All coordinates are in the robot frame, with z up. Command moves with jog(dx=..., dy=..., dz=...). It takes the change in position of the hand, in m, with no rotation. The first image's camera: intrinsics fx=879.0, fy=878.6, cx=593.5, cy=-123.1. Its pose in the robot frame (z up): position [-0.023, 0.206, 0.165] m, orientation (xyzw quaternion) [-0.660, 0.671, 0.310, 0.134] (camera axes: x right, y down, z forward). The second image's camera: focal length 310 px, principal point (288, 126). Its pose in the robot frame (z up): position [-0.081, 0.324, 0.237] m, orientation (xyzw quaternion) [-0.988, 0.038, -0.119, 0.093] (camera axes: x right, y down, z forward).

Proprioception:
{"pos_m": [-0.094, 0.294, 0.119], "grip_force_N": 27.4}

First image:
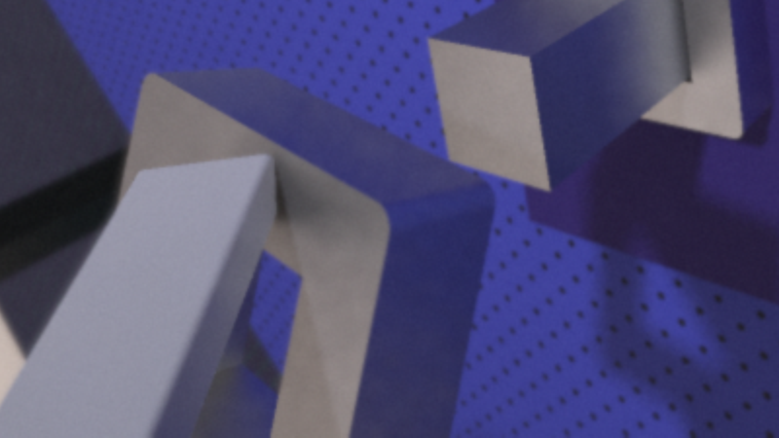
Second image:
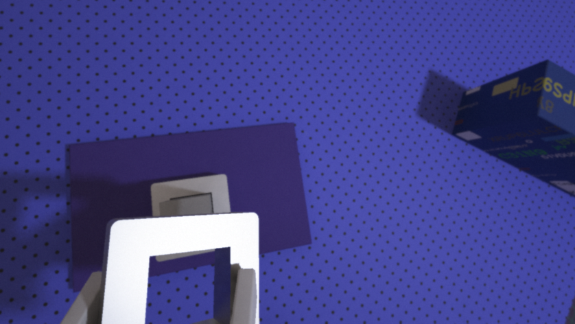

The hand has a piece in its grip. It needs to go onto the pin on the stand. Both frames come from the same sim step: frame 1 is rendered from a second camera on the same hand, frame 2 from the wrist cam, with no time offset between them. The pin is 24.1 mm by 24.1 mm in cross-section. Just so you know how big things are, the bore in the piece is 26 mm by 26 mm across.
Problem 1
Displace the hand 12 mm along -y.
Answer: jog(dx=0.000, dy=-0.012, dz=0.000)
